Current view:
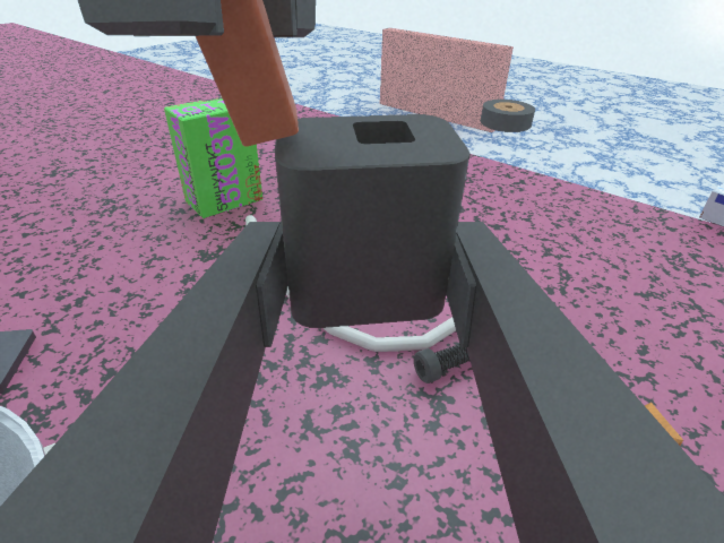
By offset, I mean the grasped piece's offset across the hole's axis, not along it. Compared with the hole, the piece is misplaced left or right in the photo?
Left

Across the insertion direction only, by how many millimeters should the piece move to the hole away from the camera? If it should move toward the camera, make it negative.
+1.4 mm

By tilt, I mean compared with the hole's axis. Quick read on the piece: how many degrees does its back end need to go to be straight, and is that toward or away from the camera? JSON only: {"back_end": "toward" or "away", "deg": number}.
{"back_end": "away", "deg": 10}

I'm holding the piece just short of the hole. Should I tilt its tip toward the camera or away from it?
Toward the camera.

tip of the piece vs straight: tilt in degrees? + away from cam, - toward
+10°

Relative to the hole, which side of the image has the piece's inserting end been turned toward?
Right
